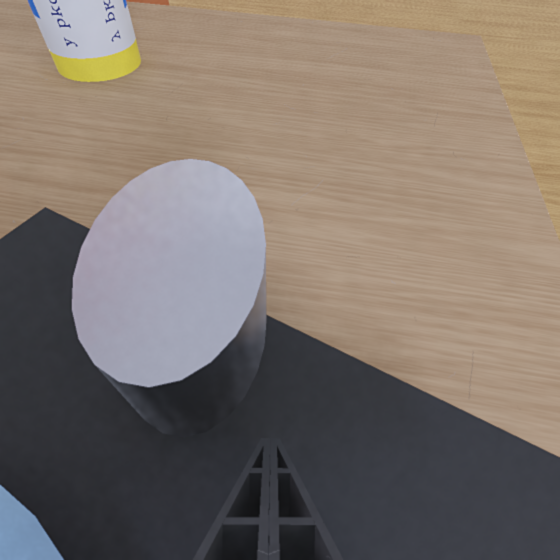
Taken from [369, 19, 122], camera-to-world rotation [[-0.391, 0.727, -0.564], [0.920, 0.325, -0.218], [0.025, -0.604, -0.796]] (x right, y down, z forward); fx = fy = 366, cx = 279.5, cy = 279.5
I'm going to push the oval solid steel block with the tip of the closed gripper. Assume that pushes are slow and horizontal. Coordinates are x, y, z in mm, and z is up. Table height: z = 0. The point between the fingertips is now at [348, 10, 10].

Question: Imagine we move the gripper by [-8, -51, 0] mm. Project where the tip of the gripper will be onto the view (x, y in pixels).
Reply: [134, 362]

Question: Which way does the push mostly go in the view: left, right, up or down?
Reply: left

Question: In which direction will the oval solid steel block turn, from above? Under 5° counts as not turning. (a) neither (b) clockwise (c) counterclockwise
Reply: b
